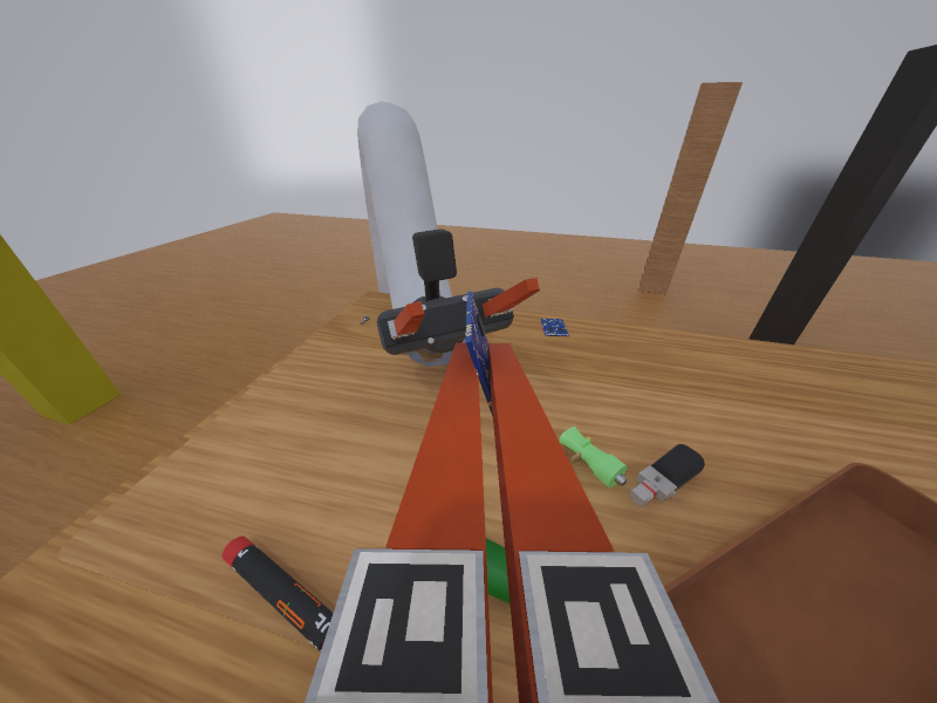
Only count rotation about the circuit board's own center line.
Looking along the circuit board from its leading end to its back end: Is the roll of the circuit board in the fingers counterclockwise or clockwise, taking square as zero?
Clockwise
